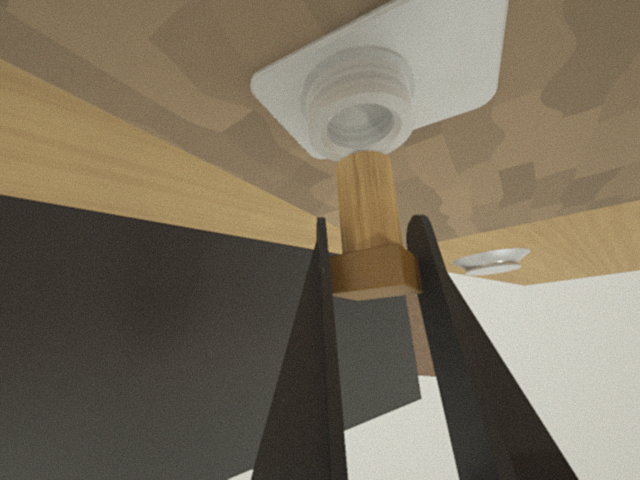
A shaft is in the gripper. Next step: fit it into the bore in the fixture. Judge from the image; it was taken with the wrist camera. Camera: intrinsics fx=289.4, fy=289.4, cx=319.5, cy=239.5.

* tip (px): (362, 167)
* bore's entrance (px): (360, 133)
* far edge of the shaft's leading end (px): (364, 180)
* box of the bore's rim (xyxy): [327, 109, 394, 153]
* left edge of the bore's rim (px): (328, 139)
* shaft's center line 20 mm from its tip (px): (368, 216)
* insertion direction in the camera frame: [-0.07, -0.95, 0.30]
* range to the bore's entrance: 9.6 cm
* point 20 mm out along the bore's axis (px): (368, 191)
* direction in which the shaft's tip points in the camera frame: [-0.05, -0.95, 0.32]

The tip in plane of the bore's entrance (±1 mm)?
yes
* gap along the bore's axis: 0 mm
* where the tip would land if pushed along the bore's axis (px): (362, 166)
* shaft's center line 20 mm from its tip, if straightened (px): (369, 217)

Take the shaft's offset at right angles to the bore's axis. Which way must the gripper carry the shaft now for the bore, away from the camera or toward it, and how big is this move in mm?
Toward the camera, 19 mm.

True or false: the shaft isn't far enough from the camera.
False

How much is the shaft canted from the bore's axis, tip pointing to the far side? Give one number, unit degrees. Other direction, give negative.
1

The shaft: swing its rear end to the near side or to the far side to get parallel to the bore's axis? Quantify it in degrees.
1 deg to the far side
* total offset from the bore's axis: 19 mm
